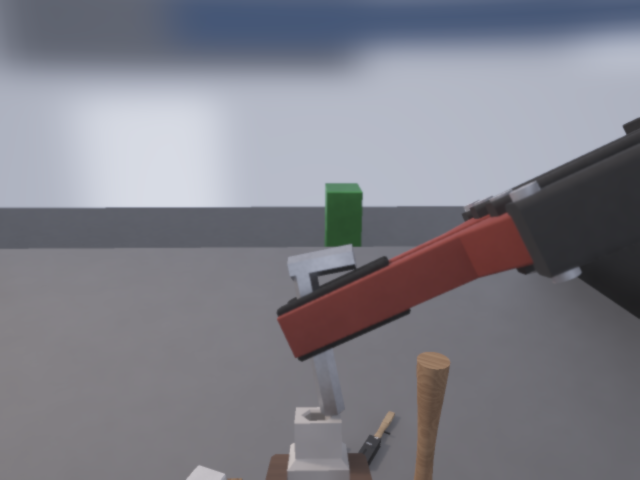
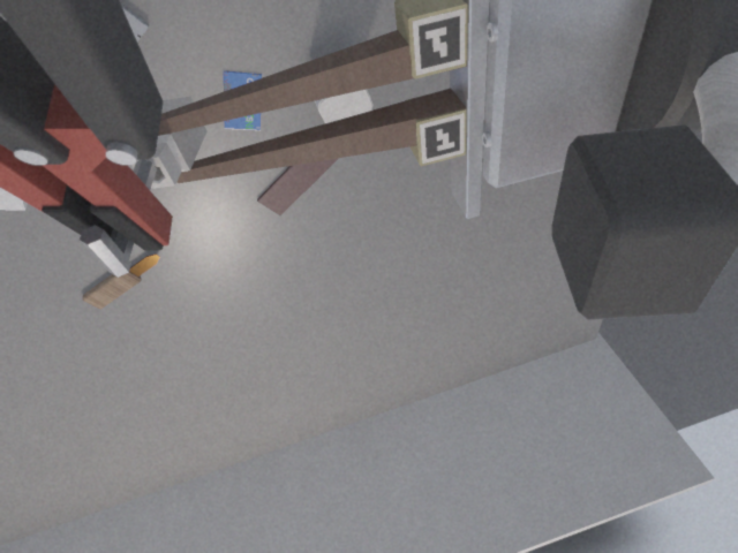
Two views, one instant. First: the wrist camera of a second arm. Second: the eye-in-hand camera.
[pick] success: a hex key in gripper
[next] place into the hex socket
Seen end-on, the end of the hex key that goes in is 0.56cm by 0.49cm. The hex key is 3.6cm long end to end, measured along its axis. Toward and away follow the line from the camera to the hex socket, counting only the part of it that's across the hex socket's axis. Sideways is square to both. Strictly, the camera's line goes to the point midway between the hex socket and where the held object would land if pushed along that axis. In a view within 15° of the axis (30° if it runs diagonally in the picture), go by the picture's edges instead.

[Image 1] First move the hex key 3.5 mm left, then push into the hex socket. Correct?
No. Tilt the hex key's back end 11 degrees right, pivoting on its tip. Twist it 8 degrees counterclockwise, as seen from its back end. Then make that move, and slide it straight in.
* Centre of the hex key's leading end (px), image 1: (333, 412)
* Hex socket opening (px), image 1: (317, 414)
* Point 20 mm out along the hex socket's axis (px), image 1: (316, 326)
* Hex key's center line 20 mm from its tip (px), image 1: (315, 325)
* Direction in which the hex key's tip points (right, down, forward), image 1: [0.20, 0.98, 0.01]
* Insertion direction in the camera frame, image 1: [0.01, 1.00, 0.03]
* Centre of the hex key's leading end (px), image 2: (146, 165)
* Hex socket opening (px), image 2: (152, 173)
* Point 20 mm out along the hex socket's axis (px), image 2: (129, 217)
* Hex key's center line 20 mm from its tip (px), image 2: (129, 219)
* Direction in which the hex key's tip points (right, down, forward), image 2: [-0.01, -0.86, 0.51]
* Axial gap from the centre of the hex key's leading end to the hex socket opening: 0.6 mm
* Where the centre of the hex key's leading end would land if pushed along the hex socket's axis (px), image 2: (147, 163)
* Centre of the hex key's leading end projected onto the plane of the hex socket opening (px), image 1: (333, 414)
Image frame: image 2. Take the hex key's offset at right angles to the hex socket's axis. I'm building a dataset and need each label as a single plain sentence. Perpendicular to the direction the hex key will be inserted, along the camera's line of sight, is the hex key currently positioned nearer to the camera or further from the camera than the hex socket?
It is positioned nearer to the camera.
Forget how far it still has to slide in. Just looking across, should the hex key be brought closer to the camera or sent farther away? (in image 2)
farther away
